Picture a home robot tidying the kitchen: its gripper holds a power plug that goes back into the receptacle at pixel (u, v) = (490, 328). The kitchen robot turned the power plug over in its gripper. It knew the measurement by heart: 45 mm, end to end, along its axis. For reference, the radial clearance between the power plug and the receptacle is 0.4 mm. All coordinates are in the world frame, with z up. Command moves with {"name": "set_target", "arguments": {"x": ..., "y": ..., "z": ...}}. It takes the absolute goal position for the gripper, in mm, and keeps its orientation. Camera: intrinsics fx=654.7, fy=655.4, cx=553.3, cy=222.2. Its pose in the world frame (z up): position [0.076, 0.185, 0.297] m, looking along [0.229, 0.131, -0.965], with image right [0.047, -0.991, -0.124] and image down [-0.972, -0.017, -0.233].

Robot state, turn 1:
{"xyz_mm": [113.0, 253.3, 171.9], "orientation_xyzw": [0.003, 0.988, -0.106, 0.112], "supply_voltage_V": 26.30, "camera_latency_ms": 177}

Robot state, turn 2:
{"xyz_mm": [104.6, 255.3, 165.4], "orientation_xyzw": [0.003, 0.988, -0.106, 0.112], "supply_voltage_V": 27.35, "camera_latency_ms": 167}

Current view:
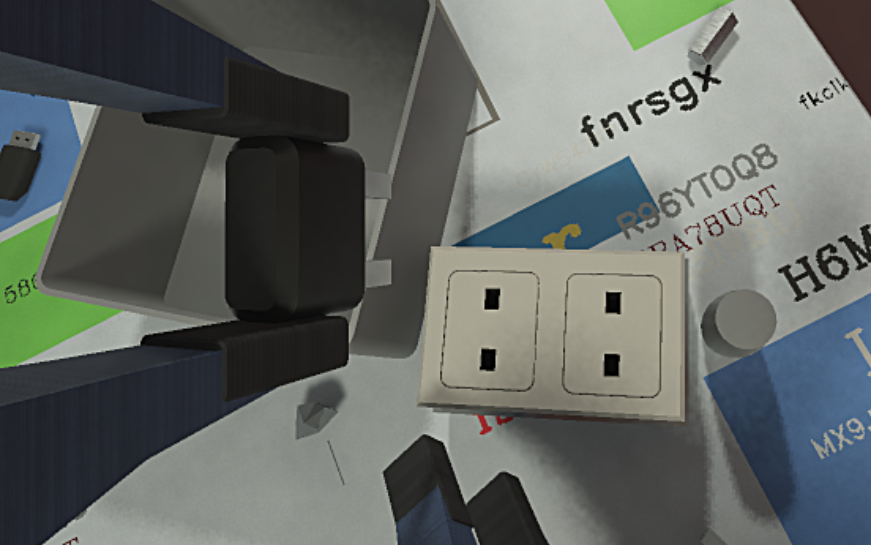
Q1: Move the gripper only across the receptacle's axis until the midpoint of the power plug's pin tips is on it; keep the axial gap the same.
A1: {"name": "set_target", "arguments": {"x": 85.4, "y": 243.7, "z": 165.4}}

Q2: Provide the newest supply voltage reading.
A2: 27.35 V

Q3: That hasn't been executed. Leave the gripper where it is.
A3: {"name": "set_target", "arguments": {"x": 104.6, "y": 255.3, "z": 165.4}}

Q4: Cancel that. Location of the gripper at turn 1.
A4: [113.0, 253.3, 171.9]
